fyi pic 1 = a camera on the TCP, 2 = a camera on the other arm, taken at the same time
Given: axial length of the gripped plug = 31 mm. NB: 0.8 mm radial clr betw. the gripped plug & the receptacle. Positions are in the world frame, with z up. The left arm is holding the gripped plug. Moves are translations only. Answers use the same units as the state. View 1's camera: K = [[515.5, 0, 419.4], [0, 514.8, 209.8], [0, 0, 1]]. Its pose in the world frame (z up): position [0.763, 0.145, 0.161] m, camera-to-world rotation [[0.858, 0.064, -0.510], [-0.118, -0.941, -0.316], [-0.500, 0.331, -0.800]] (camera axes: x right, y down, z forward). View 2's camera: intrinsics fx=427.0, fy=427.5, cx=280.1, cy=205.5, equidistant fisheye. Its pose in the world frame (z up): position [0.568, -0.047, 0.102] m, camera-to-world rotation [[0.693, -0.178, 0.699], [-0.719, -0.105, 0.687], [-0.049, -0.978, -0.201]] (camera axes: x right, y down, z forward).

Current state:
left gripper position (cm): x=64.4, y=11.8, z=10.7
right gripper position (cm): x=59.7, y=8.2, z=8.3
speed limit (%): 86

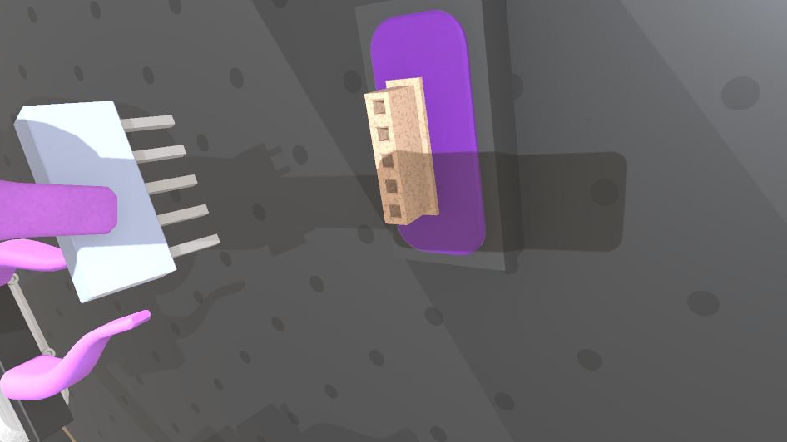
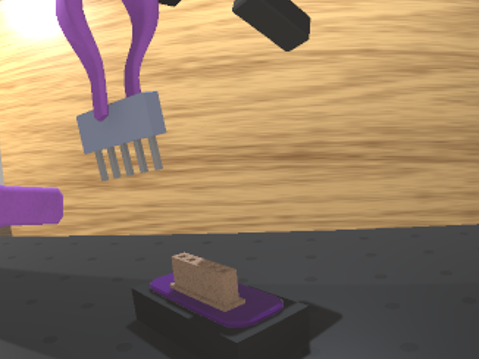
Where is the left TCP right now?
x=64.4, y=11.8, z=10.7
